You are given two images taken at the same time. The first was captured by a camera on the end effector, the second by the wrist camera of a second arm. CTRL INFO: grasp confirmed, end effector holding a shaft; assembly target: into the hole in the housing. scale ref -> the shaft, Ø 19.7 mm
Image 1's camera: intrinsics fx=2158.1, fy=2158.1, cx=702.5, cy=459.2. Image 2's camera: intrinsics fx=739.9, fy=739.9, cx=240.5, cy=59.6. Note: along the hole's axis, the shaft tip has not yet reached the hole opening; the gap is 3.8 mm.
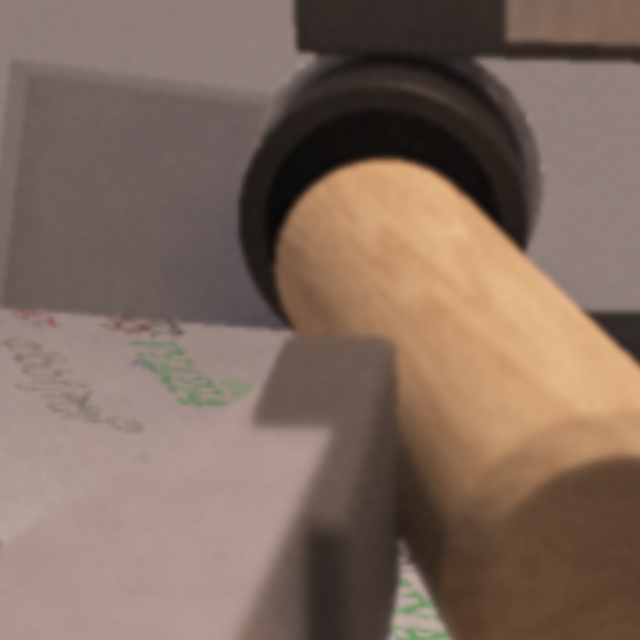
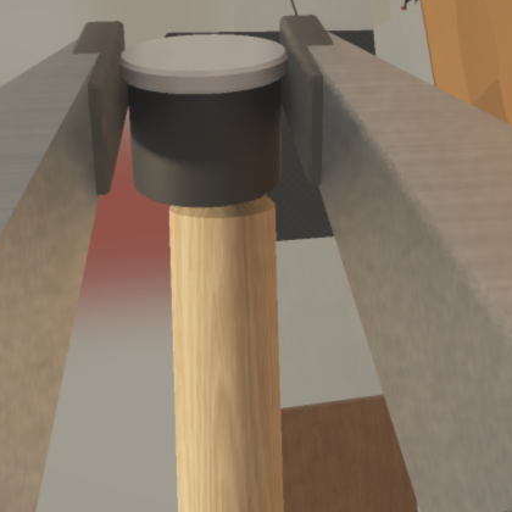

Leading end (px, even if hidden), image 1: (380, 261)
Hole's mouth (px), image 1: (383, 226)
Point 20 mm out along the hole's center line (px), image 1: (367, 275)
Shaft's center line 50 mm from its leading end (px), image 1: (488, 410)
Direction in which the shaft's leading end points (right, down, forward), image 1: [-0.29, -0.30, 0.91]
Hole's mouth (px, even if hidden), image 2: (207, 177)
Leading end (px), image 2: (221, 195)
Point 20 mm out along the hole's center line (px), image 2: (210, 274)
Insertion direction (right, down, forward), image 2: [-0.02, -0.97, -0.23]
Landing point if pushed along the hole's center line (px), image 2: (221, 176)
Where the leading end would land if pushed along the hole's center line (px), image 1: (382, 253)
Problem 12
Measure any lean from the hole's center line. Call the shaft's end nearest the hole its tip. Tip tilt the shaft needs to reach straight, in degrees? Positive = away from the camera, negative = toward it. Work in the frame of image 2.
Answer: -13°
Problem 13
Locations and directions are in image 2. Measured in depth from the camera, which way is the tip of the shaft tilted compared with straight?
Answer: Away from the camera
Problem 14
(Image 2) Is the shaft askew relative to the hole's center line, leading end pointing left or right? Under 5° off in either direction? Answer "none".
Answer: none
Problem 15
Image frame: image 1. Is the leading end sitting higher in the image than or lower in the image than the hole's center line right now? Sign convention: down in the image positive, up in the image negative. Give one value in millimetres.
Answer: 3
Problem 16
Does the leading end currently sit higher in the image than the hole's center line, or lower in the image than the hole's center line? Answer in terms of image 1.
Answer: Lower
